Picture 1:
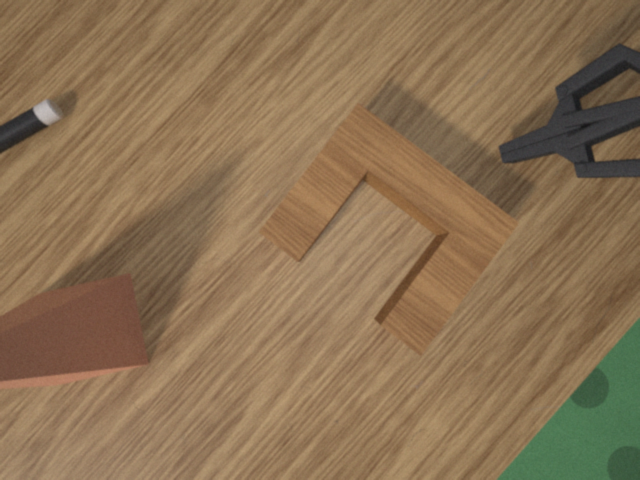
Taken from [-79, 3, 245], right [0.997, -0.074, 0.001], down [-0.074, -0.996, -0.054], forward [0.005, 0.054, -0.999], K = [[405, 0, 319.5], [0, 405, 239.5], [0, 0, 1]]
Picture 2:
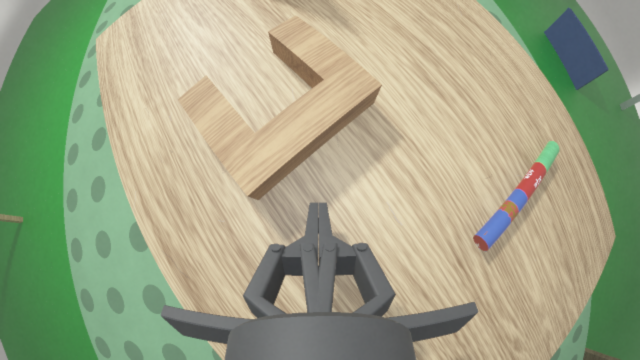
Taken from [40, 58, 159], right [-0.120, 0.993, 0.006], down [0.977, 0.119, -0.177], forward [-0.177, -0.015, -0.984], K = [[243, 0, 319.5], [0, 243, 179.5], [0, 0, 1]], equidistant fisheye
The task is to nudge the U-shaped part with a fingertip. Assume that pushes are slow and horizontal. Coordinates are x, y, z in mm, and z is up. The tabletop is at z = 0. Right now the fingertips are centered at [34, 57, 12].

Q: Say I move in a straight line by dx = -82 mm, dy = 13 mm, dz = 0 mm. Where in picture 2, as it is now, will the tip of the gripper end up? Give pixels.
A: [351, 95]

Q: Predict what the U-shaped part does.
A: It slides, and turns counterclockwise by about 15° (seen from above).
